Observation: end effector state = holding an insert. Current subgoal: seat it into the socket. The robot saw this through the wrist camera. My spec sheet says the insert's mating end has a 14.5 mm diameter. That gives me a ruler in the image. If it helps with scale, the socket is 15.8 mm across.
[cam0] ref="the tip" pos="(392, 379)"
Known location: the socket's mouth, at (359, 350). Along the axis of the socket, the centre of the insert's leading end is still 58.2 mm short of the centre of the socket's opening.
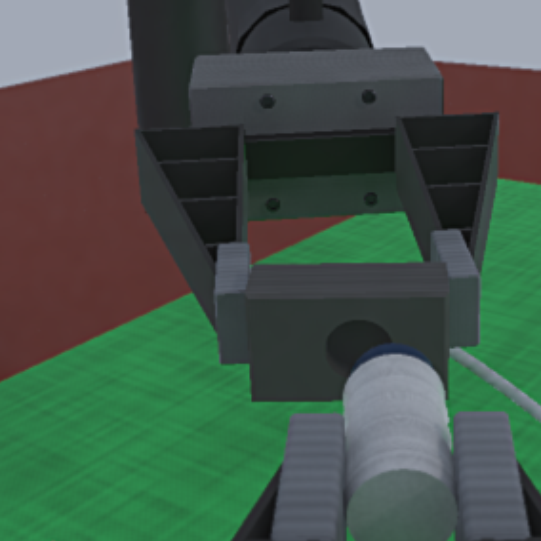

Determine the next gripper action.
Swing the insert's back end 2° to the left, pivoting on its tip. Shift the insert 7 mm to the left and 29 mm away from the viewer. Then guide it straight in.
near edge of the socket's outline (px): (359, 319)
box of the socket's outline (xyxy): [324, 319, 393, 380]
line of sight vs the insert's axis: 32°
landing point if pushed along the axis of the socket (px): (392, 236)
